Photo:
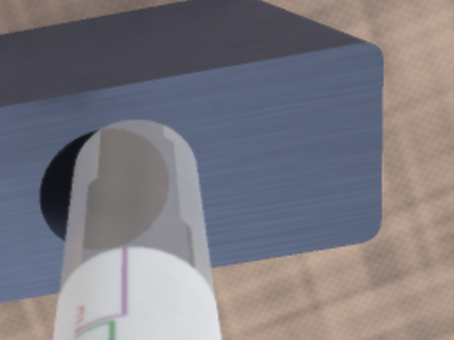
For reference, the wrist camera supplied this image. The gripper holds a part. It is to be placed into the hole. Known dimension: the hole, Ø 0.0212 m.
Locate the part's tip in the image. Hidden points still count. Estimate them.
(134,171)
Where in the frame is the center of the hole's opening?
(104,190)
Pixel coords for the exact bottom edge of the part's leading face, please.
(127,218)
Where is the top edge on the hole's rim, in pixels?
(112,128)
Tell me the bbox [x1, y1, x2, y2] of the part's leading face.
[80, 123, 190, 219]
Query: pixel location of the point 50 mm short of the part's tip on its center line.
(135,313)
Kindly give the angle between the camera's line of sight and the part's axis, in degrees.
19°
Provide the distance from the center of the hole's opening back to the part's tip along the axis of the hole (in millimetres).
13 mm
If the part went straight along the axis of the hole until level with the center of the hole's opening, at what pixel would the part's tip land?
(105,146)
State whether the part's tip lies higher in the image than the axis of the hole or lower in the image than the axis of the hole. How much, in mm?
Higher, 8 mm
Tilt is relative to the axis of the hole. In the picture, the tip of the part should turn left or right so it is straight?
left
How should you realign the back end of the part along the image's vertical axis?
Tilt it up
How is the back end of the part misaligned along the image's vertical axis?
Tilted down
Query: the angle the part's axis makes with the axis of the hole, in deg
19°
